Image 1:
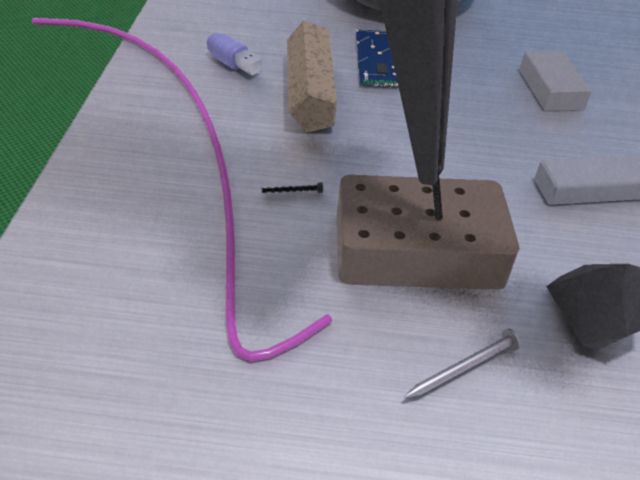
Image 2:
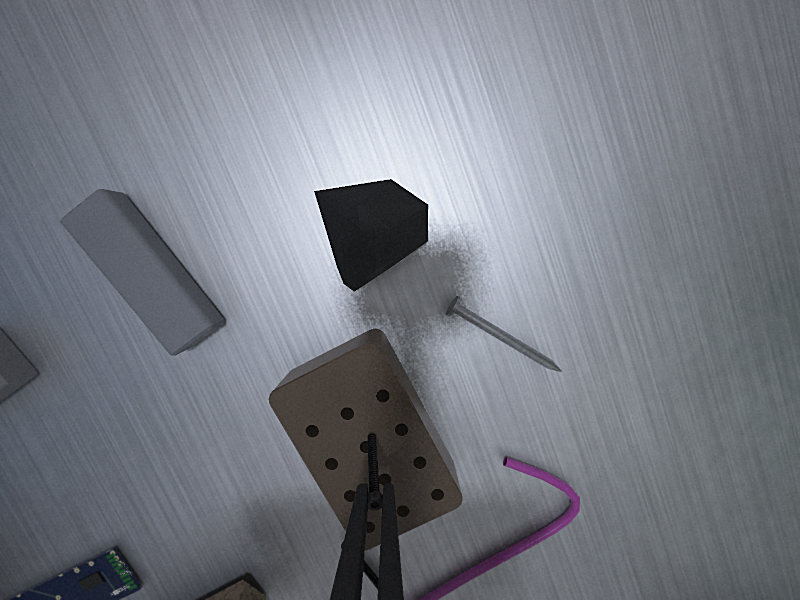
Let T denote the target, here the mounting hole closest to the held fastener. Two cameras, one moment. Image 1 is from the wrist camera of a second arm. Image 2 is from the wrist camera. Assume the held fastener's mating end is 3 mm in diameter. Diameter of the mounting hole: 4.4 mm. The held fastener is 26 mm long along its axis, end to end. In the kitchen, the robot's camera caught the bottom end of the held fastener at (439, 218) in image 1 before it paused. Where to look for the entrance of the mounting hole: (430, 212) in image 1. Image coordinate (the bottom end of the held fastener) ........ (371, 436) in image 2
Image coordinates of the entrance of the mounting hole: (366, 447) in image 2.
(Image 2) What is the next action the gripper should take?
Tilt the held fastener's rear end 8 deg left and 11 deg towards the camera, pivoting on its tip. Move the held fastener 1.2 mm left and 4.3 mm away from the camera. Then push it straight in.
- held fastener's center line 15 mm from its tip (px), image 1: (436, 188)
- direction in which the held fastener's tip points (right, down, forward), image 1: [0.18, 0.70, 0.69]
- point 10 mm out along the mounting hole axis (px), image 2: (363, 464)
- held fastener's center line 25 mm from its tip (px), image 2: (374, 500)
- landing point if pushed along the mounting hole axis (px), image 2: (371, 435)
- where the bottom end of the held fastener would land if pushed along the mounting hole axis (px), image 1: (438, 219)
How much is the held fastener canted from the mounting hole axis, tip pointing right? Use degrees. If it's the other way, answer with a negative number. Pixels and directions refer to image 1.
+13
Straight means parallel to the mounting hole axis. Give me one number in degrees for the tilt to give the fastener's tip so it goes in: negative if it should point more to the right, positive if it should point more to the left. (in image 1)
+13°
